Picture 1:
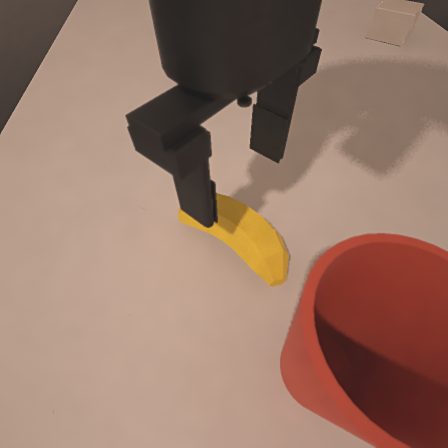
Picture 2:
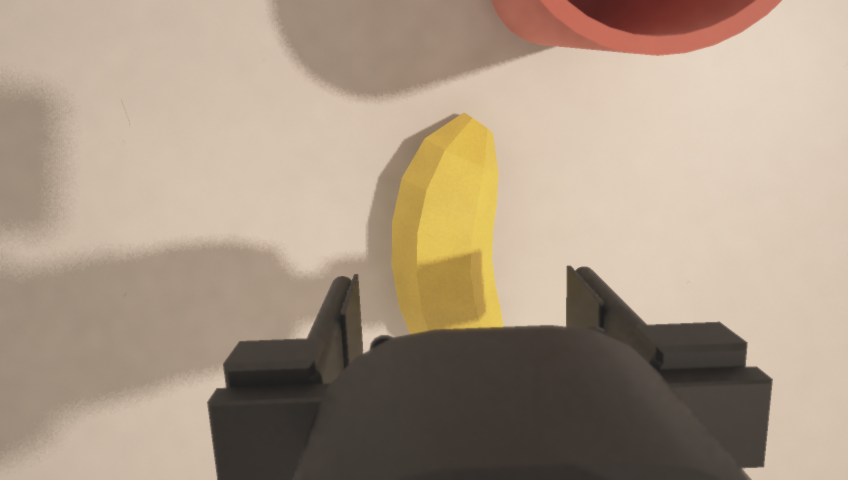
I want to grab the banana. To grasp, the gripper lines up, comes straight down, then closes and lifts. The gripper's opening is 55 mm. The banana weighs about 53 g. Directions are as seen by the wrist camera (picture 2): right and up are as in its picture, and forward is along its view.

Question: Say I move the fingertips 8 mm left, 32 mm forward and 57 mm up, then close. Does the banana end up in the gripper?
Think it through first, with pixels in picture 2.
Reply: Open fingertips: [346, 124] and [518, 117]
Their height above the table: 19 mm
Way in: clear.
The fingers overlap it by 5 mm from their tips.
They meet a corner or a slope.
That's too steep for friction to hold.
Answer: No

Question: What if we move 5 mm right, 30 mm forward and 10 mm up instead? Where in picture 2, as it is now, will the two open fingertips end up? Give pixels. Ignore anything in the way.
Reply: [385, 269] and [559, 262]

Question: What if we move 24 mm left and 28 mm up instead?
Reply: [270, 209] and [475, 201]

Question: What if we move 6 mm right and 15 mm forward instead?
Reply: [385, 306] and [573, 299]

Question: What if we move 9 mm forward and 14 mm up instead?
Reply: [364, 258] and [558, 251]
